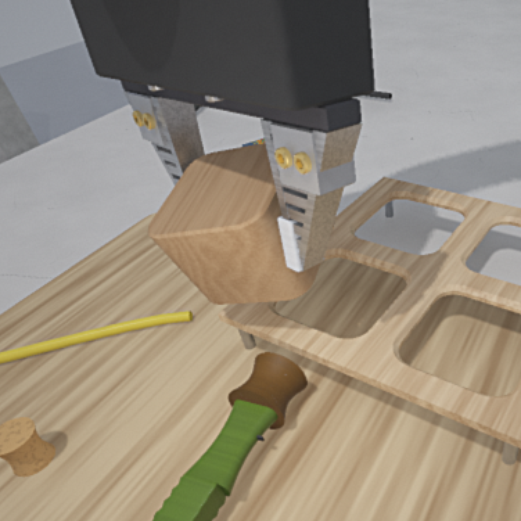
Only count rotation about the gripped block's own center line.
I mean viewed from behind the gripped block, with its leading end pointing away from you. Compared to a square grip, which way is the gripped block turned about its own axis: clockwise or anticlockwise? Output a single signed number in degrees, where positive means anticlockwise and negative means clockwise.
29

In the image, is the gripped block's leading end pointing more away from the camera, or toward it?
Away
